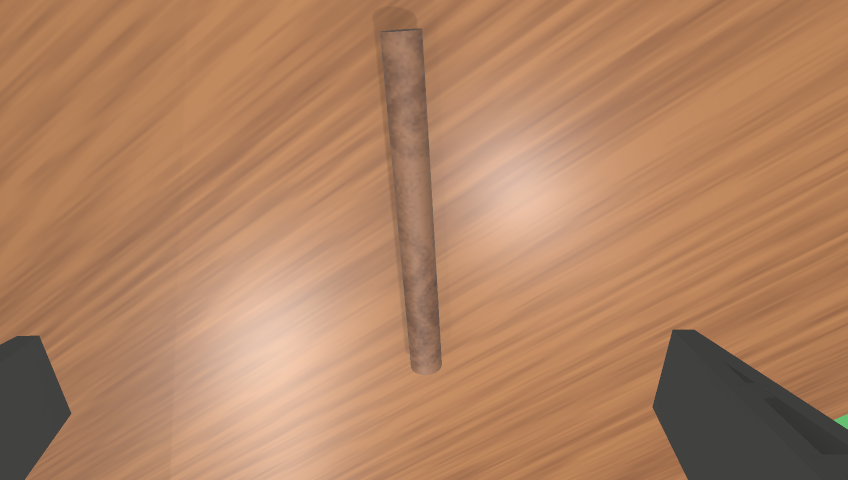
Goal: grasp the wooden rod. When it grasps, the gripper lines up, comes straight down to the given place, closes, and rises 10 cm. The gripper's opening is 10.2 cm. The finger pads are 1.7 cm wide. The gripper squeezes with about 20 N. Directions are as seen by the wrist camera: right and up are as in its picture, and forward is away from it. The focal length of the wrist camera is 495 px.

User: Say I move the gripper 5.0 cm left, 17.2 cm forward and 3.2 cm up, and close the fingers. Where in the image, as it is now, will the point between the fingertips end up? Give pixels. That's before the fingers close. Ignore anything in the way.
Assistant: (306, 222)

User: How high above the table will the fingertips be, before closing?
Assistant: 0.7 cm

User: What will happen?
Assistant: A finger hits the wooden rod on the way in.

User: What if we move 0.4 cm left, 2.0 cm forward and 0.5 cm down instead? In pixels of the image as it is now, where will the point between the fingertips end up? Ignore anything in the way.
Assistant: (355, 374)

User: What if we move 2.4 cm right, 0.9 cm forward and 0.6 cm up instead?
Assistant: (496, 326)

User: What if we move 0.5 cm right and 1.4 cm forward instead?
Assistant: (394, 354)

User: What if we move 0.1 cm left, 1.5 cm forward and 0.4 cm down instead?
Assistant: (366, 370)

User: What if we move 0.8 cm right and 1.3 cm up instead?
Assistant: (406, 296)

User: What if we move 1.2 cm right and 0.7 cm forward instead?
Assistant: (429, 363)
